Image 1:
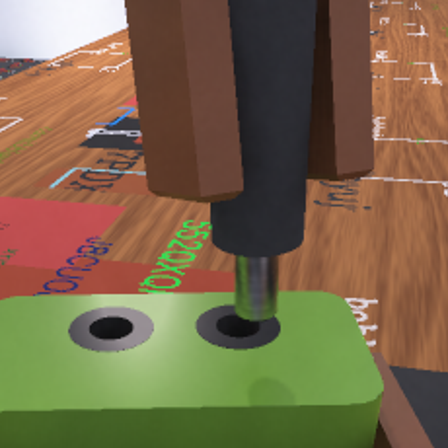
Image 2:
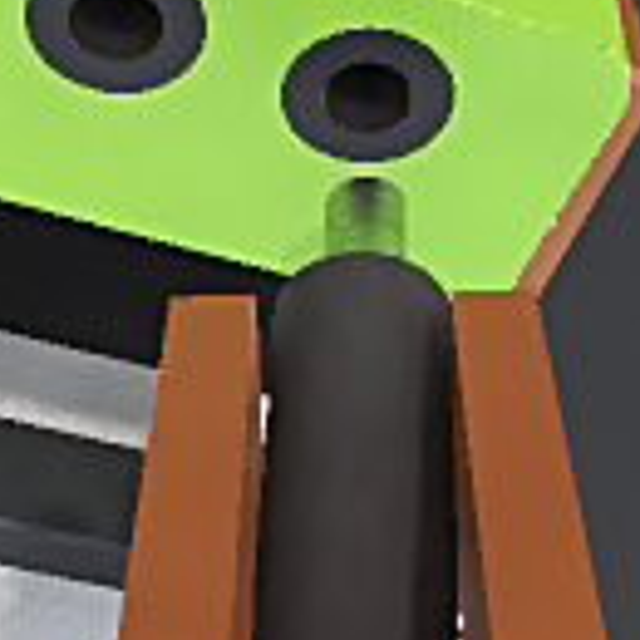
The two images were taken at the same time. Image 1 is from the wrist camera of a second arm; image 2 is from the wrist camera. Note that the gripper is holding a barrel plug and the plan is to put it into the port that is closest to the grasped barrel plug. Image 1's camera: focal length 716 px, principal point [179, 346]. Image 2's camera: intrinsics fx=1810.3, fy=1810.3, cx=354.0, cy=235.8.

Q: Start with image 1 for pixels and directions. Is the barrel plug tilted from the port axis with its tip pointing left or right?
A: Right

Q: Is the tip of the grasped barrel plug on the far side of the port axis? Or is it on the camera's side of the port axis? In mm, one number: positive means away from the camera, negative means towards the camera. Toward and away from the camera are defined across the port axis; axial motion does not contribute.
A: -4.5
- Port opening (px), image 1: [238, 325]
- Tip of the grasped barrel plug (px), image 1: [256, 315]
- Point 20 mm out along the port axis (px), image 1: [244, 188]
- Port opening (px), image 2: [368, 97]
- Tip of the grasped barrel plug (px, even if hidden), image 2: [366, 199]
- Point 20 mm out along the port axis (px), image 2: [372, 313]
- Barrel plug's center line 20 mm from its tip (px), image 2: [360, 423]
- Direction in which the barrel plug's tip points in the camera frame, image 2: [0.02, -0.68, 0.73]
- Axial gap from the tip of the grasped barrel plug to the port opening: 4.6 mm
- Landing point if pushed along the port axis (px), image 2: [365, 154]
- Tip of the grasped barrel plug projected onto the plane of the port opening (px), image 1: [254, 344]

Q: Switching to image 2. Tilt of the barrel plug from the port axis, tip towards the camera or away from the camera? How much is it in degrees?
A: 1.3 degrees away
